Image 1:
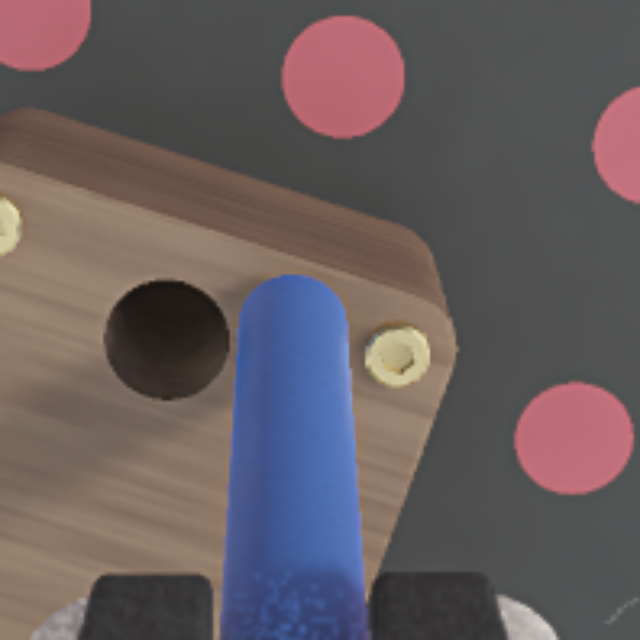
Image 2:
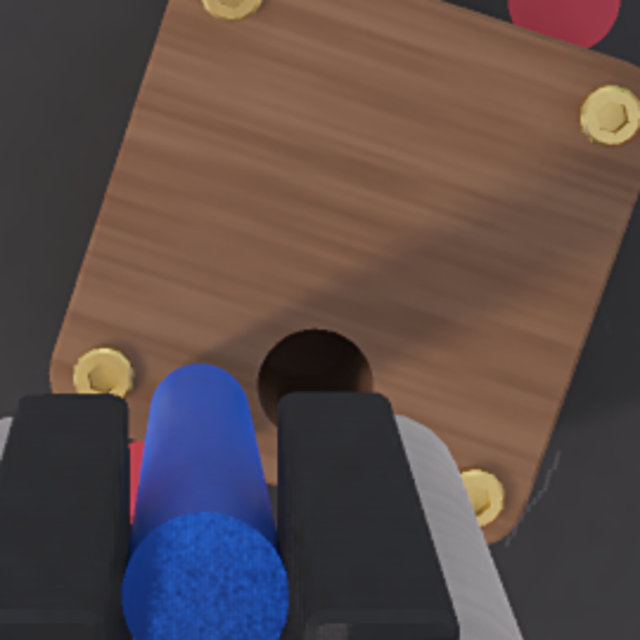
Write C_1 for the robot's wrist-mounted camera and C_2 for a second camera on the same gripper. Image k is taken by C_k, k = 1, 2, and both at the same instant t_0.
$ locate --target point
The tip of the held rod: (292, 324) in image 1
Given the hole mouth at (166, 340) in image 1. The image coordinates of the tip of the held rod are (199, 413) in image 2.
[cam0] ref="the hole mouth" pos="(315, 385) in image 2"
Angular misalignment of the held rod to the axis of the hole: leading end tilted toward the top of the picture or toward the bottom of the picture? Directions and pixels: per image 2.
Down
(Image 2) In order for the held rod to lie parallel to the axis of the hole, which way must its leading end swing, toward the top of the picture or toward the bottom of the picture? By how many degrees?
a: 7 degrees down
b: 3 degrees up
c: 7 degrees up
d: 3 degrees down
c
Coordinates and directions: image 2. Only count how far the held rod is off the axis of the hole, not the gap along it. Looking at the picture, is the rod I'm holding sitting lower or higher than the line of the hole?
lower
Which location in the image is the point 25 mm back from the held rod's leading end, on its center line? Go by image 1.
(292, 449)
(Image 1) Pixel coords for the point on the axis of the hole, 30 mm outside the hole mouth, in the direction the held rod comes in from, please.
(144, 451)
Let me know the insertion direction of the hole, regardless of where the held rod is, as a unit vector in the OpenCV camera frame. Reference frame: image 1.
[0.03, -0.26, 0.97]
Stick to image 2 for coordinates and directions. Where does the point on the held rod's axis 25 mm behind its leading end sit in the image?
(200, 454)
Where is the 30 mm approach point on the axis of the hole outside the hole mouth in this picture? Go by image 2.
(338, 473)
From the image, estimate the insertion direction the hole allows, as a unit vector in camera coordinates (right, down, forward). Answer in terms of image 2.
[0.03, -0.10, 0.99]
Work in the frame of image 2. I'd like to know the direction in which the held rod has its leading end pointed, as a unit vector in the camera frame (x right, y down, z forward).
[0.03, 0.02, 1.00]
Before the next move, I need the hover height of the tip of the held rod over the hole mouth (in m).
0.002
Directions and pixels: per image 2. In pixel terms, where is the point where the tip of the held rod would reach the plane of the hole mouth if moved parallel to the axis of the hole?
(199, 406)
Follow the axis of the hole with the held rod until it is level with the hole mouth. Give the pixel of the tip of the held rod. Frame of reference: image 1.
(292, 317)
